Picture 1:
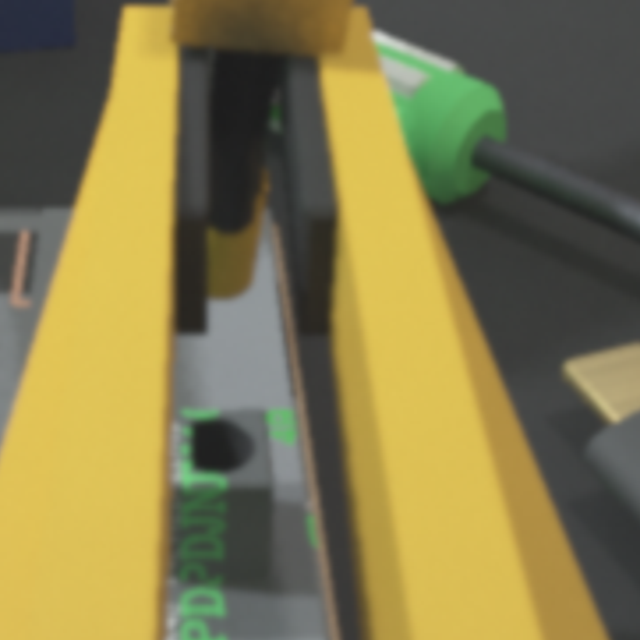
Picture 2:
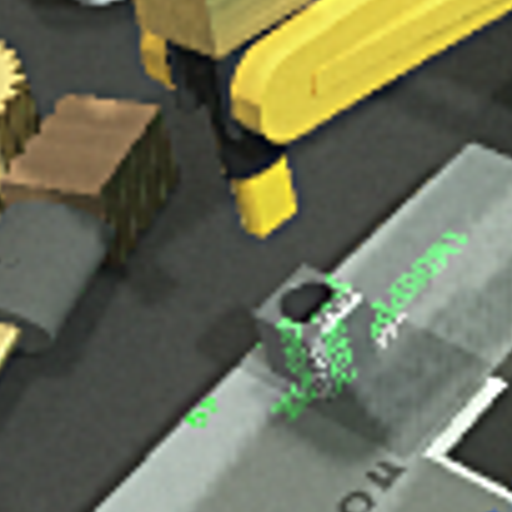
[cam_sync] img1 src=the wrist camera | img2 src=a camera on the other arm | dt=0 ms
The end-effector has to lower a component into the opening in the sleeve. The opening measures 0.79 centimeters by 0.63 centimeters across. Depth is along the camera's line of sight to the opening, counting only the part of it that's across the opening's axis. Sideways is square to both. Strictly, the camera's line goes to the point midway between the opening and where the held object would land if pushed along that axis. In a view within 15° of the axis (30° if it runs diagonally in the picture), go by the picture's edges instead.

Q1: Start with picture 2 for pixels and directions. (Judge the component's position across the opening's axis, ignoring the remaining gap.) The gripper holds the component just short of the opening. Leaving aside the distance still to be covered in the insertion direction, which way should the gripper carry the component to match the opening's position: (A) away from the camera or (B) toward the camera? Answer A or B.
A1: A
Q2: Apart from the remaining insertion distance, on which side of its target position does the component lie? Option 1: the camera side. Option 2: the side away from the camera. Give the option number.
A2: 1
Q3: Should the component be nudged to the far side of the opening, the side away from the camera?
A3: Yes
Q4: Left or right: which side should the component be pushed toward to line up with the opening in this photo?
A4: right
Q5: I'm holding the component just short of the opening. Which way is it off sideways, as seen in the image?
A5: Left.
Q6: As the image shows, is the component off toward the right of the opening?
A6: No
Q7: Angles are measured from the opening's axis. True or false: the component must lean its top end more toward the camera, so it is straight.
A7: True
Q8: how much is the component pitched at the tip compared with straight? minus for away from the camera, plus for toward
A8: +6°
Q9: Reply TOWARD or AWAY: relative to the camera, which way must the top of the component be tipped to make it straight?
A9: TOWARD
